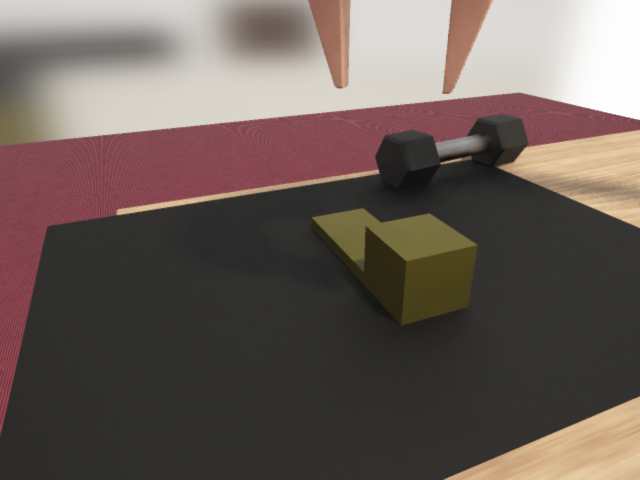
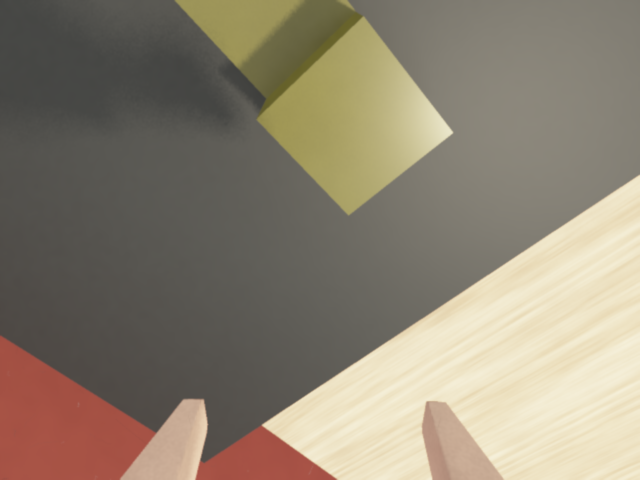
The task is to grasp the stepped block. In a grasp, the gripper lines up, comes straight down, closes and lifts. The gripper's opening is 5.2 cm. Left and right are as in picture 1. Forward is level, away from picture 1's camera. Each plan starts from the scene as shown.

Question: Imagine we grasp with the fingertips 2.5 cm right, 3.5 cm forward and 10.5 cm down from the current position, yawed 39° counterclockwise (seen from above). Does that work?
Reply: No.

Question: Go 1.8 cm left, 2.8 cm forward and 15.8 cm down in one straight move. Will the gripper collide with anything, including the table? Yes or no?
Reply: Yes
